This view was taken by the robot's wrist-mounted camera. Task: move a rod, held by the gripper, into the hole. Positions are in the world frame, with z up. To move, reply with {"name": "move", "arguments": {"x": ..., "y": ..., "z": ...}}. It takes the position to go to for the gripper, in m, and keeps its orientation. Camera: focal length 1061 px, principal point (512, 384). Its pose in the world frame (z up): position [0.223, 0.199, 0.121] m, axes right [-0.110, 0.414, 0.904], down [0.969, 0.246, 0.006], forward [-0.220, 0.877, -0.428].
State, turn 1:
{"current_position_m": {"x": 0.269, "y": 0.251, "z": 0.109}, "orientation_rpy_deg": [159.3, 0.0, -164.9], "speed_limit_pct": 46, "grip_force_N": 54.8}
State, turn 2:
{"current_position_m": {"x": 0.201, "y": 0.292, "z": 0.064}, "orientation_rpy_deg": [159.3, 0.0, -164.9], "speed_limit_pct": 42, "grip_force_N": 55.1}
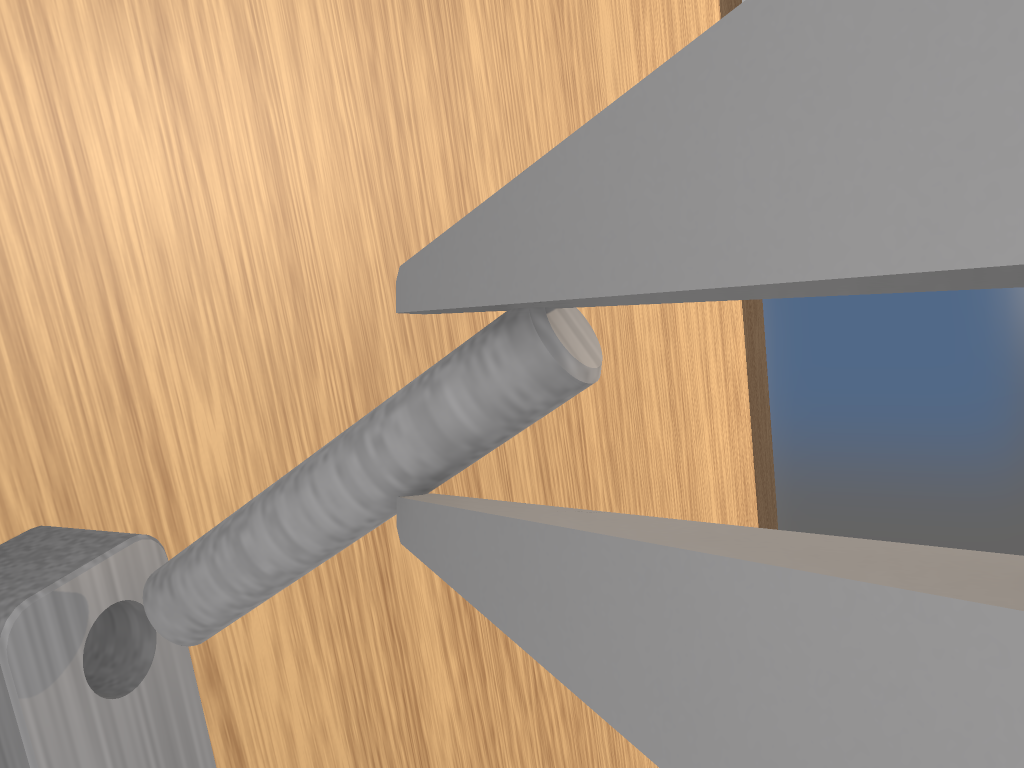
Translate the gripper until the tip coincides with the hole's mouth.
{"name": "move", "arguments": {"x": 0.207, "y": 0.294, "z": 0.054}}
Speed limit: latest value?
42%
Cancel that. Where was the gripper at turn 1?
{"x": 0.269, "y": 0.251, "z": 0.109}
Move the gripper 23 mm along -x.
{"name": "move", "arguments": {"x": 0.178, "y": 0.292, "z": 0.064}}
